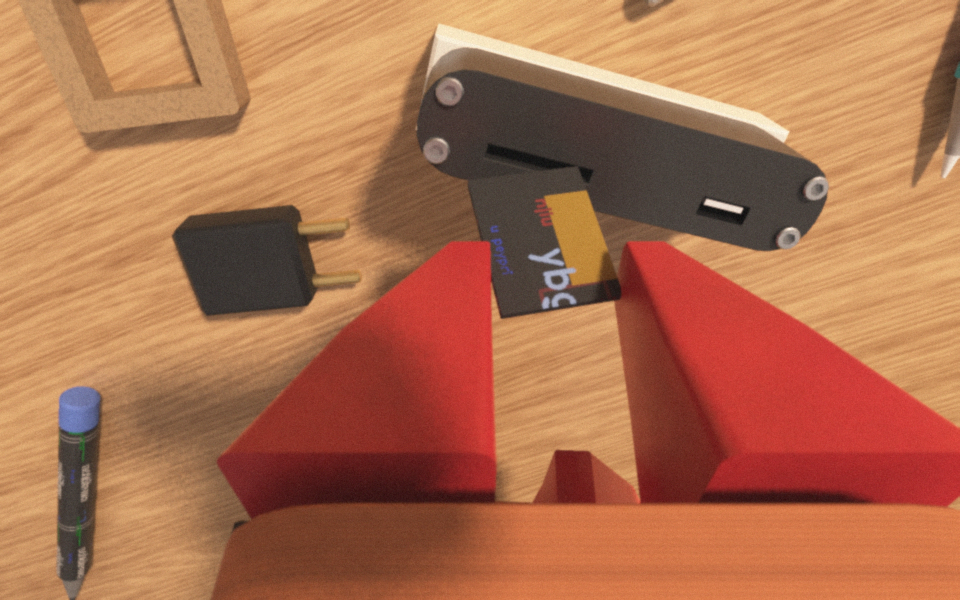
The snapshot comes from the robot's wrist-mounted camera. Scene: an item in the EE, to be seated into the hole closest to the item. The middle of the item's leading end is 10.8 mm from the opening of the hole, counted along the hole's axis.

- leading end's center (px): (522, 175)
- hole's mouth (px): (539, 164)
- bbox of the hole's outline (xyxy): [484, 144, 593, 184]
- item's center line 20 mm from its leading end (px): (546, 254)
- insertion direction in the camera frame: [-0.02, -0.51, 0.86]
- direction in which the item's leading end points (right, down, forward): [-0.21, -0.87, 0.45]
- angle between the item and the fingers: 20°
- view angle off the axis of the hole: 19°
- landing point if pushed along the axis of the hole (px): (519, 159)

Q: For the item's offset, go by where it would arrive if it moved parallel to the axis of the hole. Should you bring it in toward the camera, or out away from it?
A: Out away from it

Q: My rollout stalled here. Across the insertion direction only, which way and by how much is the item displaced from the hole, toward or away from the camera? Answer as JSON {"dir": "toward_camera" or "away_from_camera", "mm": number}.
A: {"dir": "toward_camera", "mm": 2.5}

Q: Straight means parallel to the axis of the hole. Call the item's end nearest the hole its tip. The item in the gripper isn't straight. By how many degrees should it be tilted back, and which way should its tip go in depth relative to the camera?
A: 33°, tip away from the camera

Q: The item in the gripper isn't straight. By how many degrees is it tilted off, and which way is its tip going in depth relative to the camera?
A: 33°, tip toward the camera

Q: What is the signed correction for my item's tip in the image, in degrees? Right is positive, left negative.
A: 2°

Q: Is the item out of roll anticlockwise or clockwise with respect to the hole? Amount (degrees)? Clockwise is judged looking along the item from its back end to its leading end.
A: anticlockwise, 15°

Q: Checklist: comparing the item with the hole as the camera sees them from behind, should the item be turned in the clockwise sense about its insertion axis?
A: Yes
